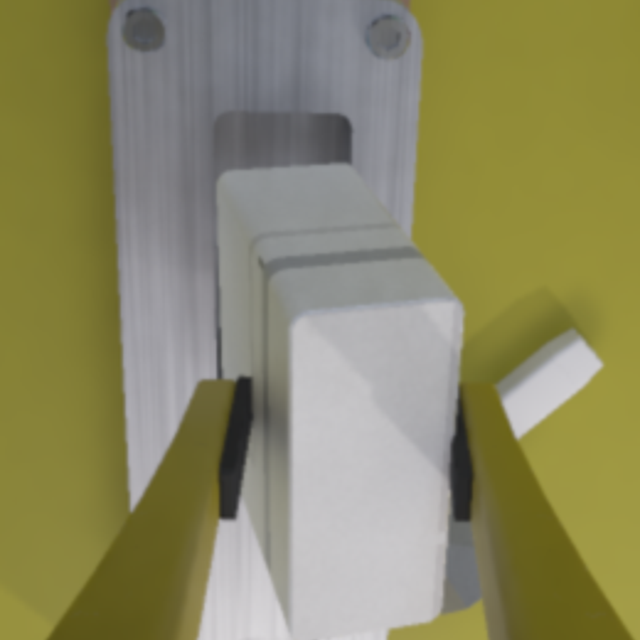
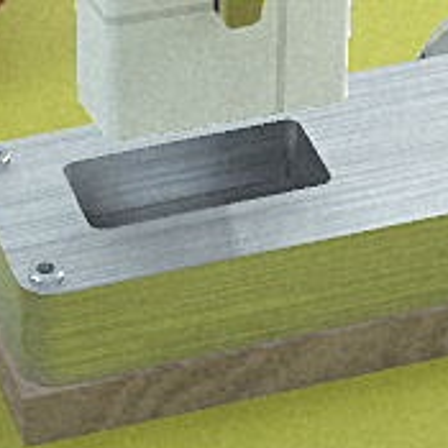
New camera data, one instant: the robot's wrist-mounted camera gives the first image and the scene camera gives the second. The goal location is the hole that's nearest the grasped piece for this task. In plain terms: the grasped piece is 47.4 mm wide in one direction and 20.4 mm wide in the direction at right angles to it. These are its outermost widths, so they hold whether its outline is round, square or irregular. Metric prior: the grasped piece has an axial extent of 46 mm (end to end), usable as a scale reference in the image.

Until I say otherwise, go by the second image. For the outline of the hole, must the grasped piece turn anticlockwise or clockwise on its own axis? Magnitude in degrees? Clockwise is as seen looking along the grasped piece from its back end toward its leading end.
clockwise, 1°
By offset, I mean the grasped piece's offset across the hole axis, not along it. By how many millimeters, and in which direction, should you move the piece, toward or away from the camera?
0.9 mm toward the camera
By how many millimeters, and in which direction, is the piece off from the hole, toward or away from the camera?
0.9 mm away from the camera
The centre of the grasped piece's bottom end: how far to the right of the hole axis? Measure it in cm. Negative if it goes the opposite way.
0.24
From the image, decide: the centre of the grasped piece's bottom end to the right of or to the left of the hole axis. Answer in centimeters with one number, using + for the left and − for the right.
-0.24
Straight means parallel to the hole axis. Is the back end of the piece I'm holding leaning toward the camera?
No.
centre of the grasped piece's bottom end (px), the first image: [287, 315]
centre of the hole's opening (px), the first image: [281, 259]
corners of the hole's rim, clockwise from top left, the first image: [212, 110], [353, 113], [343, 391], [216, 392]
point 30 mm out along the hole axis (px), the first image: [292, 336]
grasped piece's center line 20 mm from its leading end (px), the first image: [319, 378]
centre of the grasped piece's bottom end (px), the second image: [211, 99]
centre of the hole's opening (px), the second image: [196, 173]
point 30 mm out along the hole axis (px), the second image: [200, 44]
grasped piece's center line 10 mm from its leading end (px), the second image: [212, 50]
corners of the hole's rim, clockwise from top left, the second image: [59, 164], [296, 117], [335, 182], [92, 232]
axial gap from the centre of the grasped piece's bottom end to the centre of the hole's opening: 1.67 cm
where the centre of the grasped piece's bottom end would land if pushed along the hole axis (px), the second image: [209, 170]
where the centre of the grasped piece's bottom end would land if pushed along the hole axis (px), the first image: [282, 274]
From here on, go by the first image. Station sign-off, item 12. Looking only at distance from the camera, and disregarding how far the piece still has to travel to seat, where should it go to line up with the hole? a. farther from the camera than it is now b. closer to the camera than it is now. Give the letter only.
b
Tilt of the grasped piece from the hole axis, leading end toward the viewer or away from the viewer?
toward
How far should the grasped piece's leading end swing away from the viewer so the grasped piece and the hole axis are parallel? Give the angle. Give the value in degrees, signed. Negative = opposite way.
4
